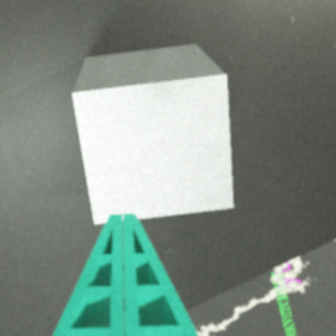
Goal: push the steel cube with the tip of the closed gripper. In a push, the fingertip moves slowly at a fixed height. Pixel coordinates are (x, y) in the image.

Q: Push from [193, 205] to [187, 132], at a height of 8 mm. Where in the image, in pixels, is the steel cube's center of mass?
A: [150, 123]

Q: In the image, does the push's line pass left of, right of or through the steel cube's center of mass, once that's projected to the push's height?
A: Right of it

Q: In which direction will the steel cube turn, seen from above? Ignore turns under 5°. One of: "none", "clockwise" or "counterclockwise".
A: counterclockwise
